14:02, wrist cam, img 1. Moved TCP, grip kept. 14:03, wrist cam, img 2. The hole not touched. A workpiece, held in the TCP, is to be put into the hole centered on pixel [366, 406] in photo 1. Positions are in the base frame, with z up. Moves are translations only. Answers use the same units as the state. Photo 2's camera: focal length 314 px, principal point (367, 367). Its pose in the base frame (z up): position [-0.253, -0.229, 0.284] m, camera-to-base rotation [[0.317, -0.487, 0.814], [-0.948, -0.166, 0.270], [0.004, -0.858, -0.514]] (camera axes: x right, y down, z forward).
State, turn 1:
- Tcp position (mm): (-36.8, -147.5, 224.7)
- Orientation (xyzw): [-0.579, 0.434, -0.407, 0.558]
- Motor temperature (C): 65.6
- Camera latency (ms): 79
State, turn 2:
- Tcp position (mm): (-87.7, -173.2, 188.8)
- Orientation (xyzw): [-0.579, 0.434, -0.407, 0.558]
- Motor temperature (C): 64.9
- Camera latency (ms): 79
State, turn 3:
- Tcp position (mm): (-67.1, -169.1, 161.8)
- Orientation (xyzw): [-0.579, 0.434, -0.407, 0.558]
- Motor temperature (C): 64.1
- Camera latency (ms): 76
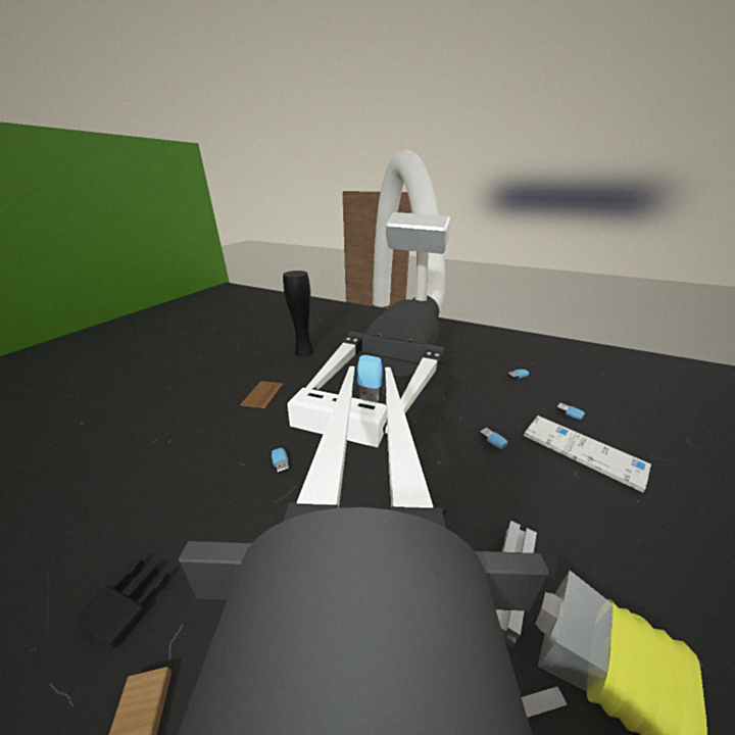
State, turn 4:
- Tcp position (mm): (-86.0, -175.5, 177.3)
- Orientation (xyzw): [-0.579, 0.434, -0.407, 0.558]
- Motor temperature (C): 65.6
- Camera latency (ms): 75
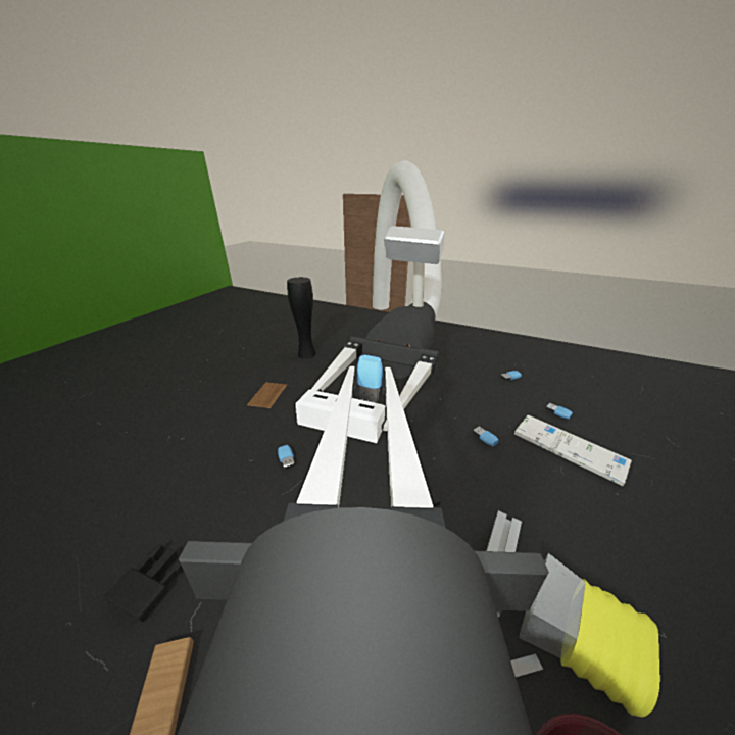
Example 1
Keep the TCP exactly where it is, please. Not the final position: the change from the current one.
(0.0, 0.0, 0.0)
